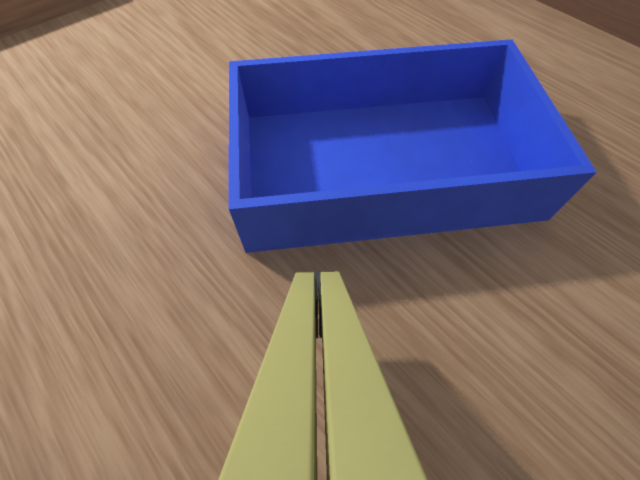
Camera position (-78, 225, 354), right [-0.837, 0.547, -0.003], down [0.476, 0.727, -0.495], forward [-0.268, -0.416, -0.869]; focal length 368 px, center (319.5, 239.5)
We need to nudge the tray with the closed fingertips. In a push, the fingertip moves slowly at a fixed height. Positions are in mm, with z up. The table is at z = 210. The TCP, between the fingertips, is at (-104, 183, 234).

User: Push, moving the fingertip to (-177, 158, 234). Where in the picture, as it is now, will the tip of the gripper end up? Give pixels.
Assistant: (428, 157)

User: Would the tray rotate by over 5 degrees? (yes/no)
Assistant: yes

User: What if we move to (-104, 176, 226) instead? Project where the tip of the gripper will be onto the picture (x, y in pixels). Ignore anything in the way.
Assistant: (307, 280)
